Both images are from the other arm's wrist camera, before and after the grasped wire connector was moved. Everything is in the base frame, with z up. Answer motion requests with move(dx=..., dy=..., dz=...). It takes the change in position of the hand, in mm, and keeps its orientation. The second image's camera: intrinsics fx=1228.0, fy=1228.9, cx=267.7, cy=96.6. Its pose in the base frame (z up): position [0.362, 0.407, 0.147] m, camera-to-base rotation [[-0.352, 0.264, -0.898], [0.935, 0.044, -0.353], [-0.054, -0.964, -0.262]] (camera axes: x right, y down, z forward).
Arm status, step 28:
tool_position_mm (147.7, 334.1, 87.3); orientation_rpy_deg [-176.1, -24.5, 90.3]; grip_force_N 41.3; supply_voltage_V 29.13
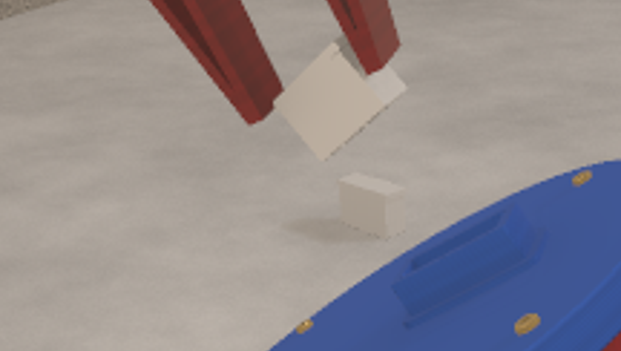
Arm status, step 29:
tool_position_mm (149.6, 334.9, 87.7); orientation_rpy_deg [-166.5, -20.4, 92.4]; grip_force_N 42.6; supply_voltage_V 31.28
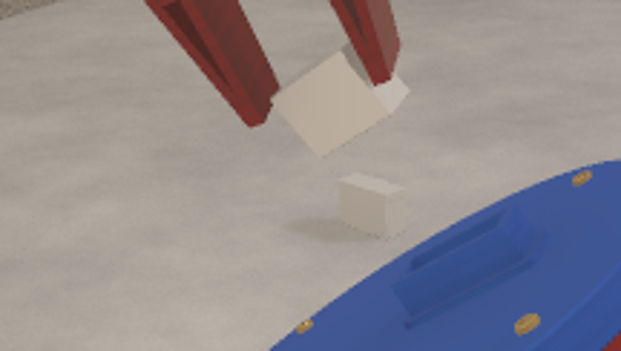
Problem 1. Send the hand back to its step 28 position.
move(dx=-1.9, dy=-0.8, dz=-0.4)
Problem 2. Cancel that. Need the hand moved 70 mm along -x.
move(dx=-70.0, dy=0.0, dz=0.0)
